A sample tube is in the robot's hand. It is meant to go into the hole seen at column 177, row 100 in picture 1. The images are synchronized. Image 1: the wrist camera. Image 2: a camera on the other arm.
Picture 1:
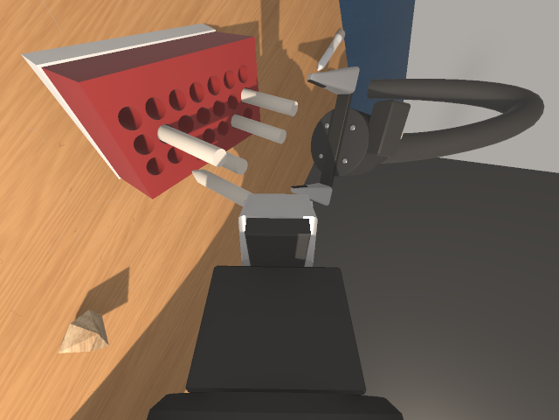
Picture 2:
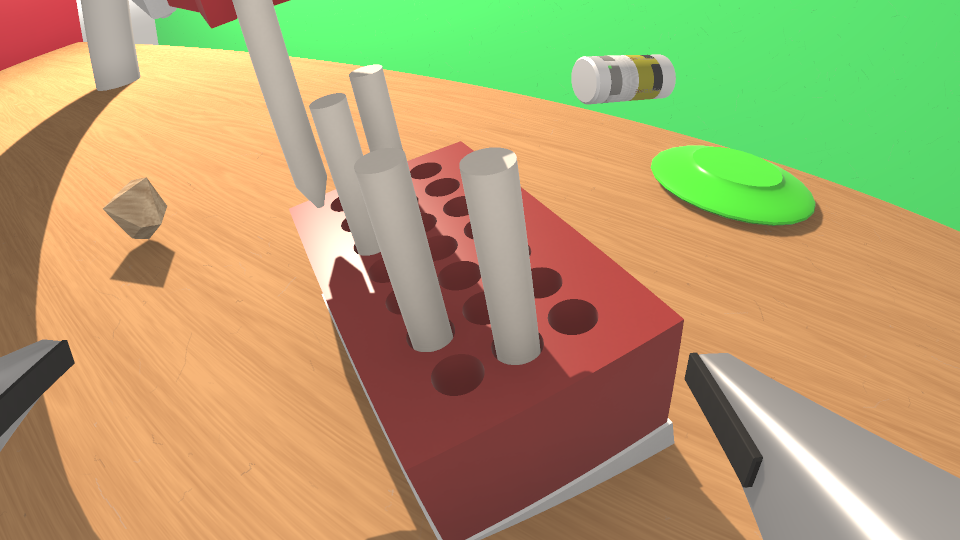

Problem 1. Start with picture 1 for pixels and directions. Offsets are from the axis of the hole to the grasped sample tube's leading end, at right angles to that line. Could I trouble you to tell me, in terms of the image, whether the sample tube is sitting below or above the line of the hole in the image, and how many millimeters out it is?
Below, 38.0 mm
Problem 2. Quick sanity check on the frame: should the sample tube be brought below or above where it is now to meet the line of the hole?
Above
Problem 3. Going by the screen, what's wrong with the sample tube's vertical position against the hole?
It's low
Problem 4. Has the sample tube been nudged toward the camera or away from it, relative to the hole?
Away from it
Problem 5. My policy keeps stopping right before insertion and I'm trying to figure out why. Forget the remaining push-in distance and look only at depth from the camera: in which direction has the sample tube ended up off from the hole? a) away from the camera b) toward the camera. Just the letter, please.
a
